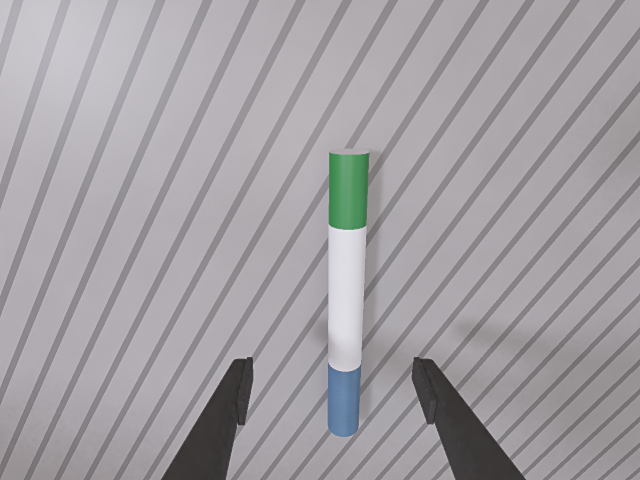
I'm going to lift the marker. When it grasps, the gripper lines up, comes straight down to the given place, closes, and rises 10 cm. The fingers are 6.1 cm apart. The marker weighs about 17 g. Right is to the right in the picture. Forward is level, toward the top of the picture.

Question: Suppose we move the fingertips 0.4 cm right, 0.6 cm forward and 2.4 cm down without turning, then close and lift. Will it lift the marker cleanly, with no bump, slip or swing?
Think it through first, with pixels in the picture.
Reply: Open fingertips: [269, 318] and [410, 319]
Their height above the table: 1.9 cm
Way in: clear.
Between the pads: nothing. They close 0.3 cm short of it.
Answer: No.
